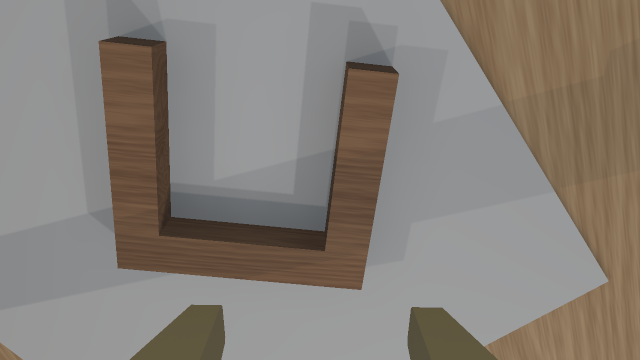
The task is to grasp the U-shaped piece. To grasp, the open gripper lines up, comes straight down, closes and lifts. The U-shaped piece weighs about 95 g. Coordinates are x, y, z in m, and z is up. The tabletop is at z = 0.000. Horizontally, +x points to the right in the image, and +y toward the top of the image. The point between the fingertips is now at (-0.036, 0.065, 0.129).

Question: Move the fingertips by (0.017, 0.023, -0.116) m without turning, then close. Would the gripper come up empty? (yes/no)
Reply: no
